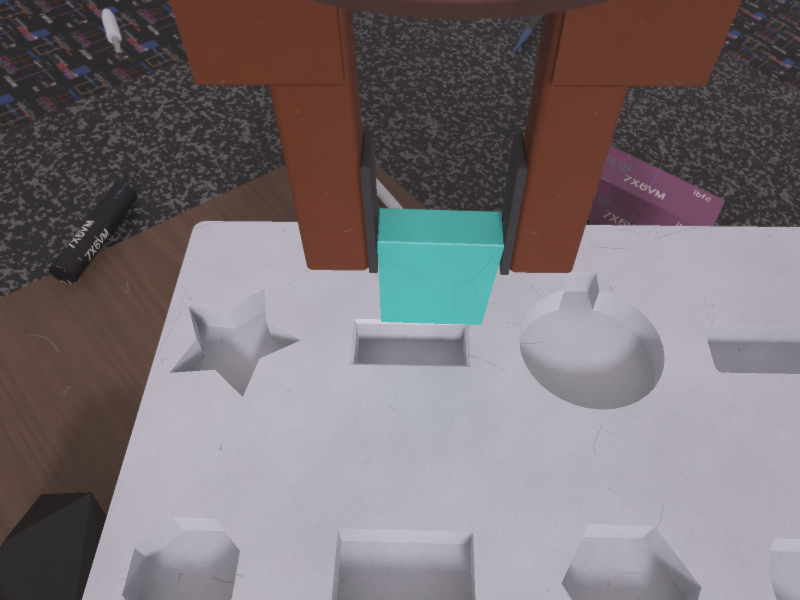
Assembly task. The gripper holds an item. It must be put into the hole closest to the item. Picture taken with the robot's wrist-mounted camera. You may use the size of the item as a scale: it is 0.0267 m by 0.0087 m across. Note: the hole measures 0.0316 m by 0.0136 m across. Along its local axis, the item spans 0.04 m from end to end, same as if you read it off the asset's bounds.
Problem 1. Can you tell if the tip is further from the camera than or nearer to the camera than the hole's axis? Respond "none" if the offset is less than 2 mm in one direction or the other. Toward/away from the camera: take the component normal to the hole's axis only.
none

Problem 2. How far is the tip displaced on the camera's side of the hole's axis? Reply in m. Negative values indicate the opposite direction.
-0.001

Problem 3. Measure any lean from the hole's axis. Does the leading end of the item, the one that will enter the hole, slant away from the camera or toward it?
away

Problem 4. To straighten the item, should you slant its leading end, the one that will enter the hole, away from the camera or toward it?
toward

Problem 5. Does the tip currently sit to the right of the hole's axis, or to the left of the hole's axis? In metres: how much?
Right, 0.006 m

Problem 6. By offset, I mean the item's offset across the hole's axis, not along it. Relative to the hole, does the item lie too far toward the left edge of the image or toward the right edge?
It lies too far toward the right edge.
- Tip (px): (431, 309)
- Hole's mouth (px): (410, 342)
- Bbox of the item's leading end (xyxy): [380, 293, 481, 325]
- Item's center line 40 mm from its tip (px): (440, 227)
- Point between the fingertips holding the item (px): (438, 257)
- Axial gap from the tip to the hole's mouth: 0.014 m
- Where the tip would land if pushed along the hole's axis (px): (430, 338)
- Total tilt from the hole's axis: 10.1 deg
